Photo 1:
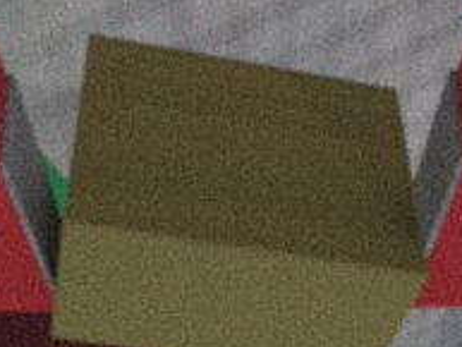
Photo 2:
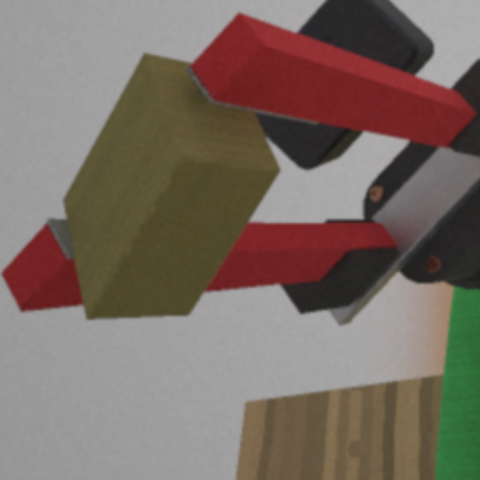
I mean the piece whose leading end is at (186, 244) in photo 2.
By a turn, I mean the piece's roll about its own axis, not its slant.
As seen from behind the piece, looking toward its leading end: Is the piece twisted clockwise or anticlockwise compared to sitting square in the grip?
clockwise
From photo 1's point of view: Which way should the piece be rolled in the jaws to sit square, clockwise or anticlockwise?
anticlockwise
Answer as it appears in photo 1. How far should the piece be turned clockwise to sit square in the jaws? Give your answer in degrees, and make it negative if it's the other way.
-12.5
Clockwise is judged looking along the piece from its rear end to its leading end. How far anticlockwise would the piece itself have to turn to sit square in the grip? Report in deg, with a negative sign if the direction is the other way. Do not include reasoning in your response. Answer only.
12.5
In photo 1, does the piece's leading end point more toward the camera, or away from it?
away
